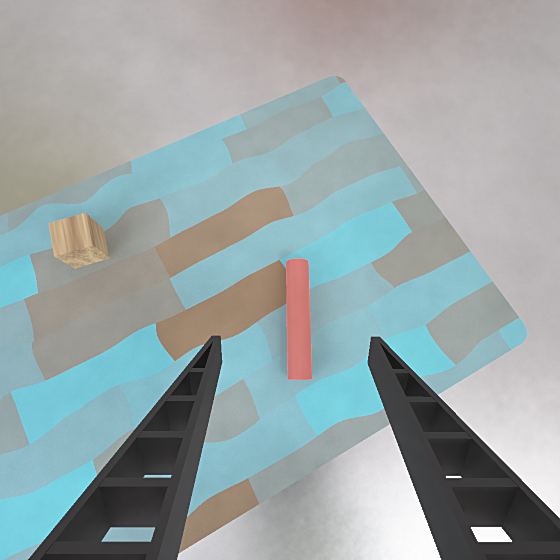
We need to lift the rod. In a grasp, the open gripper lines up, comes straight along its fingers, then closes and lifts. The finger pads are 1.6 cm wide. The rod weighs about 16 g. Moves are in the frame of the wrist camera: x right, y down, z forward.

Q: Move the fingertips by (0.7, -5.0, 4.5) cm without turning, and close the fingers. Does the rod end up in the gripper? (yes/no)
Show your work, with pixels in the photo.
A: Open fingertips: (245, 254) and (362, 255)
Their height above the table: 4.7 cm
Way in: clear.
Between the pads: nothing. They close 3.9 cm to the side of it.
Answer: no

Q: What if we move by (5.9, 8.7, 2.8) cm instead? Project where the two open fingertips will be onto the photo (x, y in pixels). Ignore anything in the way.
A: (333, 490) and (460, 490)

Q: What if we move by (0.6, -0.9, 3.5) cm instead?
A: (241, 322) and (364, 323)
